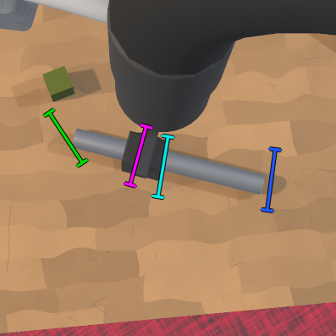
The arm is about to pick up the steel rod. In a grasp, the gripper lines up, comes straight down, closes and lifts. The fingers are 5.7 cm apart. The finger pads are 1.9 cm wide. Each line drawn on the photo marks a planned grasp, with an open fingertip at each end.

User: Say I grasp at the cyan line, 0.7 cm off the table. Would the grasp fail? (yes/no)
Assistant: no
